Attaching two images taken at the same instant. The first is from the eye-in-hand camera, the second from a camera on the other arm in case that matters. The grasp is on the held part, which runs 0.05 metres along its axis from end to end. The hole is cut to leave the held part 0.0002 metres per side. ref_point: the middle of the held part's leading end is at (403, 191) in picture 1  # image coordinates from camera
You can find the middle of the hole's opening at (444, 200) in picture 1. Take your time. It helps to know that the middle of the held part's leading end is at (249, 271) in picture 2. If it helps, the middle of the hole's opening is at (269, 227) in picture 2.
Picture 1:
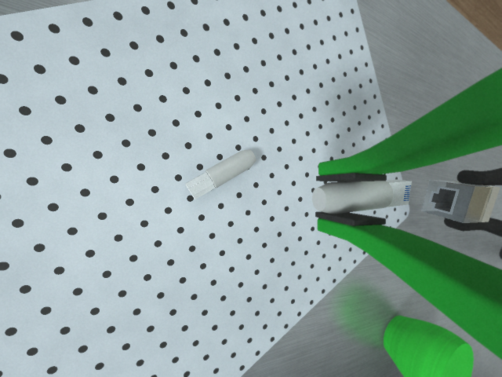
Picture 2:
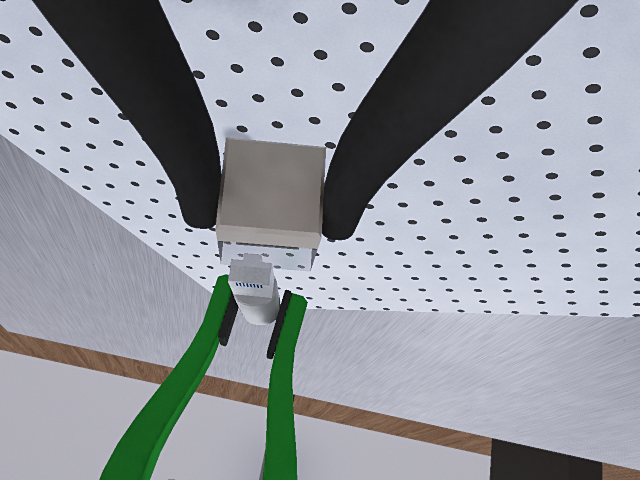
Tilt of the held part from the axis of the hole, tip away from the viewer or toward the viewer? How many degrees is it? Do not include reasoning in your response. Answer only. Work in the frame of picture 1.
1° toward
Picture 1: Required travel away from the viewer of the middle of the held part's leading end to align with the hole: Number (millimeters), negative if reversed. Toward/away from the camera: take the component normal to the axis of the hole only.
+2
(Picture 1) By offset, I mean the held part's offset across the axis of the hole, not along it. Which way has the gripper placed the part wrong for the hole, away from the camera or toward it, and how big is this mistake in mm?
Toward the camera, 2 mm.
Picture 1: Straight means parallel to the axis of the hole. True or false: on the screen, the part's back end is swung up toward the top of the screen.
False
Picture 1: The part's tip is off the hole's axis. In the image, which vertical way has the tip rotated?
Up
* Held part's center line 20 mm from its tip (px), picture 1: (372, 194)
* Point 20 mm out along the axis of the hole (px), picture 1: (420, 199)
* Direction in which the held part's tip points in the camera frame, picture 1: [0.96, -0.06, 0.27]
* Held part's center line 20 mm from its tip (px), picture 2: (255, 289)
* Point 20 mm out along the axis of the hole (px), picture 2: (267, 254)
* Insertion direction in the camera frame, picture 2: [0.10, -0.32, -0.94]
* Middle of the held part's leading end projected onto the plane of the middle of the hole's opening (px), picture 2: (249, 228)
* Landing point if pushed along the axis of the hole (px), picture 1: (448, 192)
